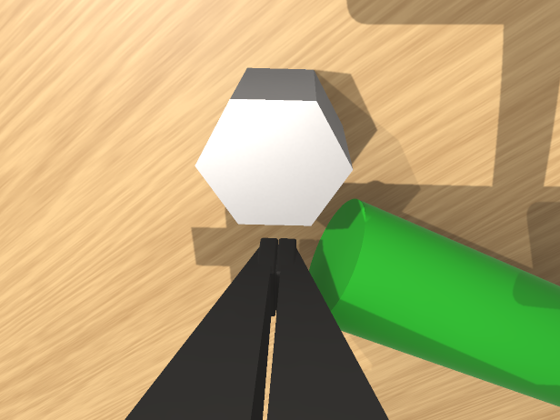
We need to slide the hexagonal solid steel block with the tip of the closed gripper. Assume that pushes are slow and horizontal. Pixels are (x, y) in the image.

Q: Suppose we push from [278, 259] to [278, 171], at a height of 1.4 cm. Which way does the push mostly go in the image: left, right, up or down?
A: up

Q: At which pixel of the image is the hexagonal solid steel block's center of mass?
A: [277, 143]

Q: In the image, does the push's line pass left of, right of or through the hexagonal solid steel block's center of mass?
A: Through it

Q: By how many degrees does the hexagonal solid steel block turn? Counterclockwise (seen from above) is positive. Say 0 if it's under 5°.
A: 0
